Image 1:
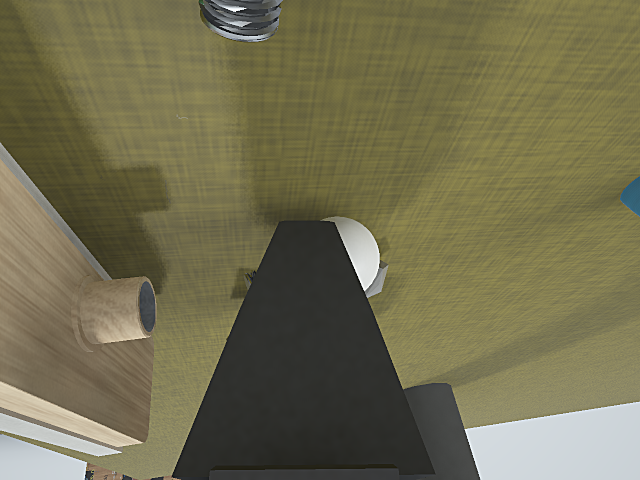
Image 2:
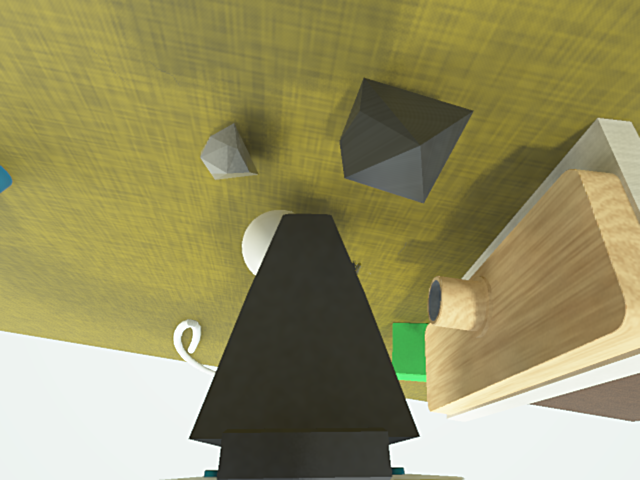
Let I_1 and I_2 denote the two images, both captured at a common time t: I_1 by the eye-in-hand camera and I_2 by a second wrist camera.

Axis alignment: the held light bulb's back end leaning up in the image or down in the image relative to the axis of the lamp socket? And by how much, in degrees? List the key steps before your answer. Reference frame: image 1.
Leading end at [251, 293]
30 mm back along its center line: [335, 259]
If it were straight, that would be at [344, 282]
The difference has a component of 24.5 px up in the image
At about 3.04 px/mm, that's 24.5 / 3.04 = 8.1 mm
Its back end leans asin(8.1 / 30) = 16° that way, so its leading end points down in the image
=> Up, 16 degrees

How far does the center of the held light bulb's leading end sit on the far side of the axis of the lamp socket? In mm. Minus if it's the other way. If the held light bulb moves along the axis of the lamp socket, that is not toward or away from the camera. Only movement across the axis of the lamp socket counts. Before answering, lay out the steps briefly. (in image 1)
Image 1: leading end at [251, 293], lamp socket at [148, 306]
Image 2: leading end at [354, 280], lamp socket at [434, 300]
Let g be the gap along the axis, d the offset away from image 1's camera, and s the offset downward in image 1
s ≈ -0.1 mm
In image 1 it looks 30.0 mm out along the axis: 0.96 g + 0.29 d = 30.0
In image 2 it looks -3.3 mm across the axis (down is positive): -0.78 d + 0.62 s = -3.3
Solving: g = 30.0 mm, d = 4.2 mm
=> 4.2

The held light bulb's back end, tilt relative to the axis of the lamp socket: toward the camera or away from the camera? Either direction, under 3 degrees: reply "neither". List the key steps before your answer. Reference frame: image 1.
If it were straight, the held light bulb would be seen about 86° from end-on
It's seen about 95° from end-on
Its back end leans 95 - 86 = 9° away from the camera, so its leading end points toward the camera
=> Away
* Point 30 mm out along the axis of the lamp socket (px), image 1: [249, 294]
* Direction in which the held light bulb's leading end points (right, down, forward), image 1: [-0.89, 0.35, -0.29]
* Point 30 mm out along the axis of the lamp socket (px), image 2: [353, 289]
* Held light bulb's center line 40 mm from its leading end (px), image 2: [259, 237]
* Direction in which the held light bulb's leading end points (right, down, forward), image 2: [0.90, 0.39, -0.19]
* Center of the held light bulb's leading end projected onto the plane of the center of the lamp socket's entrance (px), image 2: [437, 291]
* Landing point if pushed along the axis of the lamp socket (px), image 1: [152, 305]
